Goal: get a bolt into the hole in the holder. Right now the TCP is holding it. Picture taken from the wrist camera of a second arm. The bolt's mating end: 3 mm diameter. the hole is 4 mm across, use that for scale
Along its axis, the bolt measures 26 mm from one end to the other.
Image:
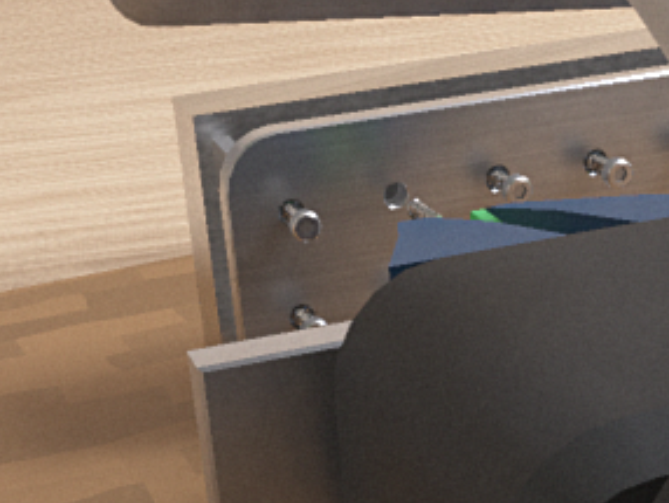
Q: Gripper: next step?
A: It's lined up and straight, so guide it straight in.

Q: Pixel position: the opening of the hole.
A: (396, 195)

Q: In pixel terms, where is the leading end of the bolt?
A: (414, 208)

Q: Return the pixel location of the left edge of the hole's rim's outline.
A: (385, 196)

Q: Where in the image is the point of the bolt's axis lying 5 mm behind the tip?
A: (425, 216)

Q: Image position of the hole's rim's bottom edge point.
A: (396, 206)

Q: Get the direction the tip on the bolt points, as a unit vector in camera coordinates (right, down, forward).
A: [-0.30, -0.40, 0.87]

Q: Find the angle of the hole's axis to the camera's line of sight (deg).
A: 23.7

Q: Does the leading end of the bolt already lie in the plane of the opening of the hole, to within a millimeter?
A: No

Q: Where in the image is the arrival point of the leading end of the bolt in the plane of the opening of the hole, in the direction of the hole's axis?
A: (398, 196)
